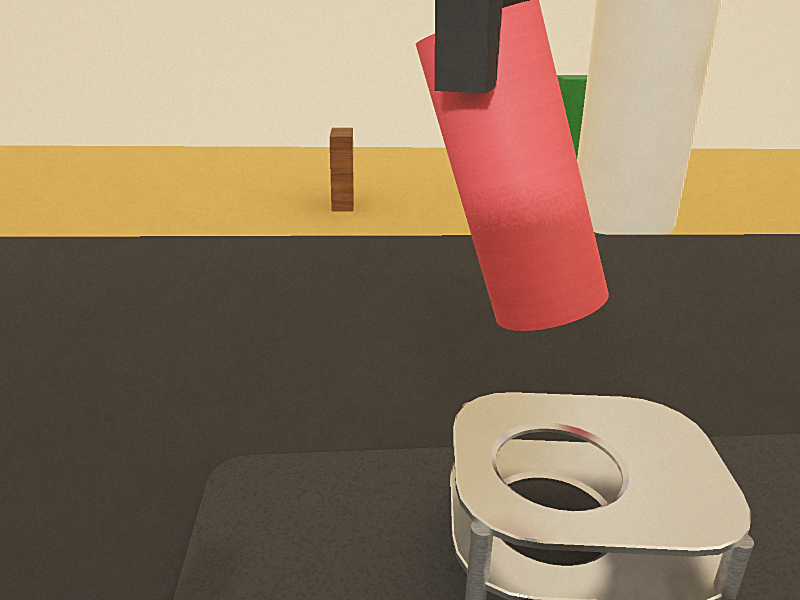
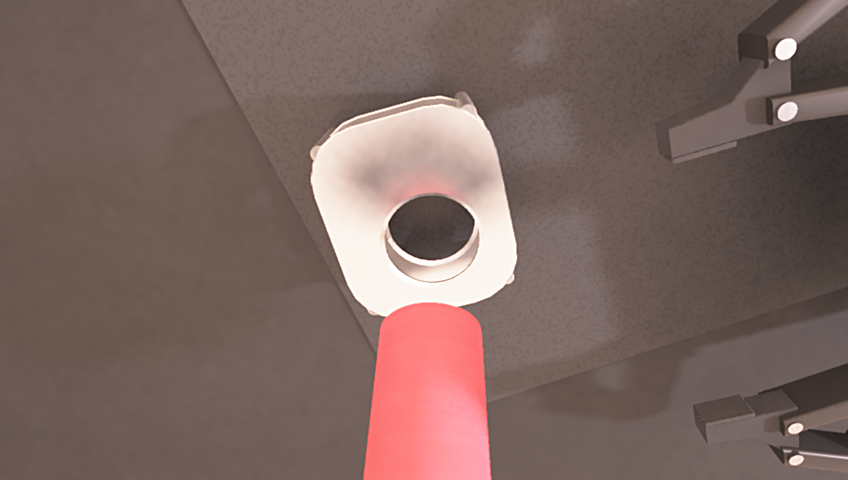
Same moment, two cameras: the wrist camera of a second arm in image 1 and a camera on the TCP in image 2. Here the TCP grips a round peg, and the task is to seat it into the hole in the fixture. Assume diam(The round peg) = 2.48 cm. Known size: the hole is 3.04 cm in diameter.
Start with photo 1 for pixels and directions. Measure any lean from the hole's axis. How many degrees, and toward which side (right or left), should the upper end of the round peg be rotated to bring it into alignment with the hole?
20.2° to the right
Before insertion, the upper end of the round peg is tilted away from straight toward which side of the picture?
Left
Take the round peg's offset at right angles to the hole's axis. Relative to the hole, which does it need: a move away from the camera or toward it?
toward
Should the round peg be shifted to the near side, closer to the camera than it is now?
Yes
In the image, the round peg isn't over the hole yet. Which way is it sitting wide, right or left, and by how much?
Left, 7 mm
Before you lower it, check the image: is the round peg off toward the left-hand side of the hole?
Yes
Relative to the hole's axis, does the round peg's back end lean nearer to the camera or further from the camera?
further
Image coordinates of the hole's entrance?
(558, 462)
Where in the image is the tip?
(550, 306)
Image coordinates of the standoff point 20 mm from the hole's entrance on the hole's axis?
(569, 393)
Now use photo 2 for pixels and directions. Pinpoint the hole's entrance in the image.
(432, 242)
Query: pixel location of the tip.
(430, 333)
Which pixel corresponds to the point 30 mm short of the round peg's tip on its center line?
(427, 455)
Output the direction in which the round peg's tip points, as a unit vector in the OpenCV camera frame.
[0.03, -0.69, 0.72]
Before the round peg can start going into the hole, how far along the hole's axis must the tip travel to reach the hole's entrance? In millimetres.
41 mm
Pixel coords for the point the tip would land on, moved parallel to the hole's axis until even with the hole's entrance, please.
(429, 260)
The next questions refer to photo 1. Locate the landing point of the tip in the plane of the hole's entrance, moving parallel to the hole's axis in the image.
(531, 454)
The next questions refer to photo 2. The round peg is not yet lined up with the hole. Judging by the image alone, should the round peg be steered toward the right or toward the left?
Toward the right
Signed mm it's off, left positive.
1 mm
